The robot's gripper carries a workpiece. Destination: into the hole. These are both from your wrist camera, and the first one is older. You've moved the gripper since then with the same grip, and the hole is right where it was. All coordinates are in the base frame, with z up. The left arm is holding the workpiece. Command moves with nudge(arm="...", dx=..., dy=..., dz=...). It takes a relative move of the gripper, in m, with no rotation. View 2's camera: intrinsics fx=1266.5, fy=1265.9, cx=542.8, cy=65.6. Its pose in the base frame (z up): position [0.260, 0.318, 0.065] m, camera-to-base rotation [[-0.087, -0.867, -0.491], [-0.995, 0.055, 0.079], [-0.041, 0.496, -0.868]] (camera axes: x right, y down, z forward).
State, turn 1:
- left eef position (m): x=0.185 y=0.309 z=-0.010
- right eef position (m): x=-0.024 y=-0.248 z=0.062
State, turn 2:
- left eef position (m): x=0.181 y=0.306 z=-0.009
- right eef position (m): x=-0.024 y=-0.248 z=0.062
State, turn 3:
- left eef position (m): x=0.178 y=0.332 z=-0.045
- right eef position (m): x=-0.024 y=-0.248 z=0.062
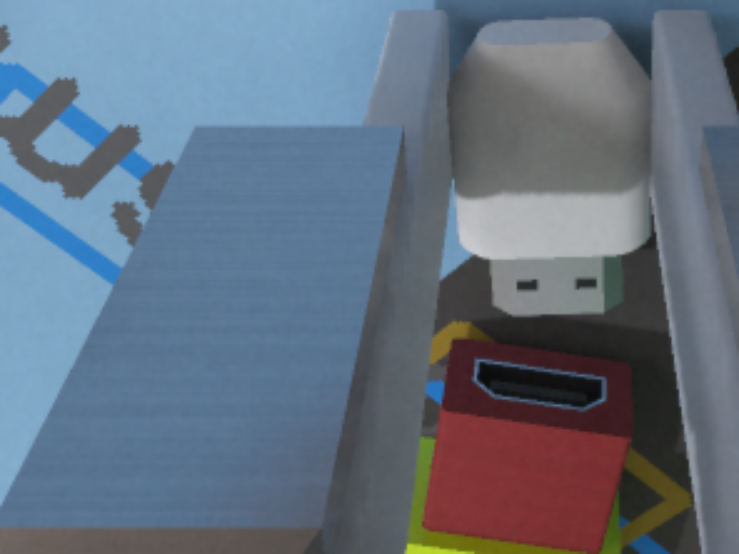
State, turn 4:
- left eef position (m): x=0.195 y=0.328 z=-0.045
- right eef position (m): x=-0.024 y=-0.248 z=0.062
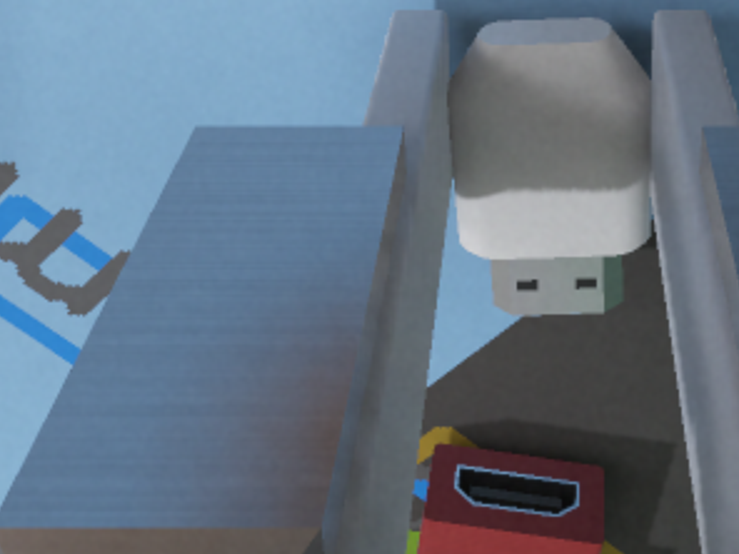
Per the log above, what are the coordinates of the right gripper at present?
x=-0.024 y=-0.248 z=0.062
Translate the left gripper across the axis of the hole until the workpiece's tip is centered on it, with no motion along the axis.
nudge(arm="left", dx=0.000, dy=0.000, dz=0.000)
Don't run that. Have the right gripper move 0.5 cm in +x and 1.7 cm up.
nudge(arm="right", dx=0.005, dy=0.000, dz=0.017)
